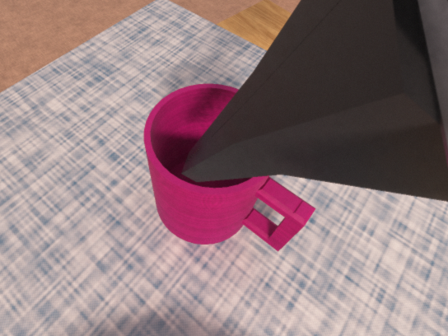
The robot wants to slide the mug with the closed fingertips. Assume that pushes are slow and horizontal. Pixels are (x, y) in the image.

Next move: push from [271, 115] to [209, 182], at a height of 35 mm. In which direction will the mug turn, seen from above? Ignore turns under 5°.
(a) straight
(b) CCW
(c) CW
a
